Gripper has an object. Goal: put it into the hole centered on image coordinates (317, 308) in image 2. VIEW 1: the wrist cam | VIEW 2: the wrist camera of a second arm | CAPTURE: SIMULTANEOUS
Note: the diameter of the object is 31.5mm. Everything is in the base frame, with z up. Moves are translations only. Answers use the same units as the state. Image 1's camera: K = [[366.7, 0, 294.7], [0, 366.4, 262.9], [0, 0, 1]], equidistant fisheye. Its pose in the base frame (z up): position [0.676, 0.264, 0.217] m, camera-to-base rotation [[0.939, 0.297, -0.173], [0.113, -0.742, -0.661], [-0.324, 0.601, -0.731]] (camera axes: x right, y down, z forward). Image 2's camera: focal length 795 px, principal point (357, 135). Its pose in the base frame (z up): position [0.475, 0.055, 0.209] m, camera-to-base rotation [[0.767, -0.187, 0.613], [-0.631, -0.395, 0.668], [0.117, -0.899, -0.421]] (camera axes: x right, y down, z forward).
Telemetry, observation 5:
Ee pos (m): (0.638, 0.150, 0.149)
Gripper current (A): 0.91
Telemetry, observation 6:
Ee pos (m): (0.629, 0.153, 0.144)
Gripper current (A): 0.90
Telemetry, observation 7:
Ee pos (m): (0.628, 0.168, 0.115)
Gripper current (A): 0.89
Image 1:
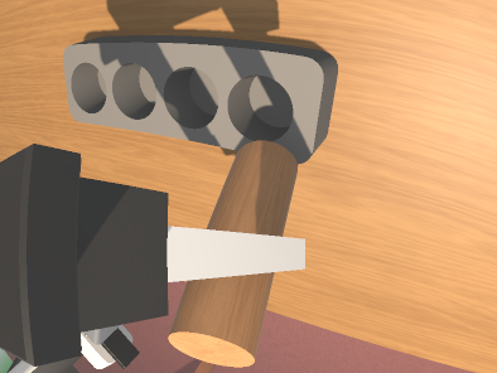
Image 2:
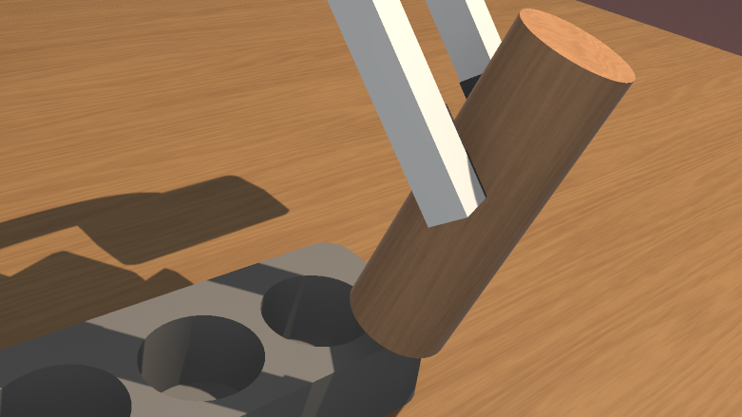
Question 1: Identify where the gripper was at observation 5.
(0.638, 0.150, 0.149)
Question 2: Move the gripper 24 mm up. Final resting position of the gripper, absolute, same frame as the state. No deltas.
(0.628, 0.168, 0.139)
